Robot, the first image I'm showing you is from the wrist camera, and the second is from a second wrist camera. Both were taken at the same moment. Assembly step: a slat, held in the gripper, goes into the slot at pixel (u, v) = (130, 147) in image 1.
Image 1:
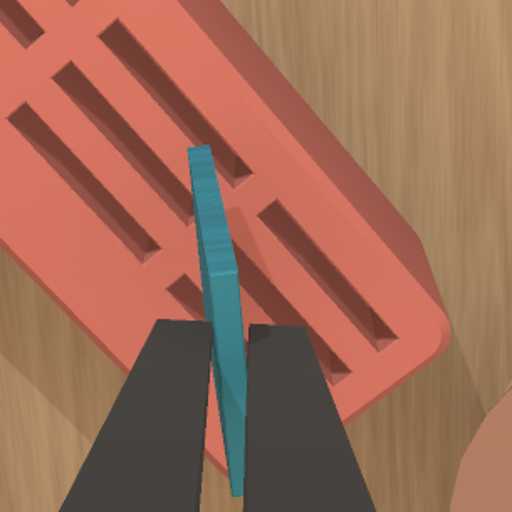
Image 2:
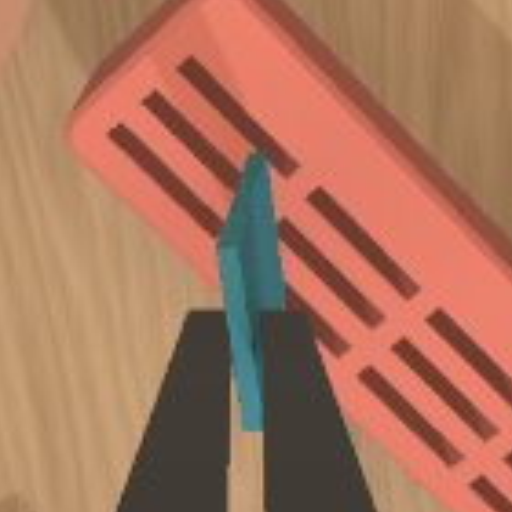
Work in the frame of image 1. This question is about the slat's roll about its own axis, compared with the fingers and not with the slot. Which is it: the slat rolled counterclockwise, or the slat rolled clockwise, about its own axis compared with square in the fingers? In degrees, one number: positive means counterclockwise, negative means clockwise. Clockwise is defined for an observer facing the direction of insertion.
+8
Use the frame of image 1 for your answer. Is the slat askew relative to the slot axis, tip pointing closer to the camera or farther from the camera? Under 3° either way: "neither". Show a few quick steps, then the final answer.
Tip at (207, 240)
30 mm back along its center line: (224, 334)
If it were straight, that would be at (198, 326)
The difference has a component of 2.1 px farther from the camera
At about 8.1 px/mm, that's 2.1 / 8.1 = 0.3 mm
Its back end leans asin(0.3 / 30) = 1° that way, so its tip points closer to the camera
Answer: neither
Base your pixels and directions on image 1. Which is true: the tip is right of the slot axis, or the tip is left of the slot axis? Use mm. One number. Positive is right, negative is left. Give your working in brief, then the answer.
Tip at (207, 240), slot at (130, 147)
Gap along the axis ≈ 4.3 mm
Pushed straight in, it lands at (209, 230)
Its miss has a component of 94.2 px right
Scale that way ≈ 7.37 px/mm
Offset = 94.2 / 7.37 = 12.8 mm
Answer: +12.8
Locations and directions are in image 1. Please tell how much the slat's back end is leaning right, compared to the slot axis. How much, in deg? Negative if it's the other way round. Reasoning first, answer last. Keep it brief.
Tip at (207, 240)
30 mm back along its center line: (224, 334)
If it were straight, that would be at (198, 326)
The difference has a component of 27.6 px right
At about 8.78 px/mm, that's 27.6 / 8.78 = 3.1 mm
Its back end leans asin(3.1 / 30) = 6° that way, so its tip points left
Answer: +6
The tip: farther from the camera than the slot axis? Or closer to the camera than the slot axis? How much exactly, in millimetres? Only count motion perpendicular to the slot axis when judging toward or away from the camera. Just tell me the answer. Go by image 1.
Farther, 9.1 mm
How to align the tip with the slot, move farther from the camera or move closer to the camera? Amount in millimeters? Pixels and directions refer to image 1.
Closer, 9.1 mm
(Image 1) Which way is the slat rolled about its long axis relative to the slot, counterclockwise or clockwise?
Clockwise
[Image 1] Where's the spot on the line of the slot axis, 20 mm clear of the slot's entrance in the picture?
(115, 190)
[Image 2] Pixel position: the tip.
(267, 225)
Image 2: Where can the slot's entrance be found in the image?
(329, 274)
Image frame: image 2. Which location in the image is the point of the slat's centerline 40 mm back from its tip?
(243, 329)
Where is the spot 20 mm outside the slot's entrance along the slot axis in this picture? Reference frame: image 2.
(338, 327)
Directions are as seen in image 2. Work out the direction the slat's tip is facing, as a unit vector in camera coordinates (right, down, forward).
[0.10, -0.26, 0.96]
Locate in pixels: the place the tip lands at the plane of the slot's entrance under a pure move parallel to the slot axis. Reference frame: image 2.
(267, 216)
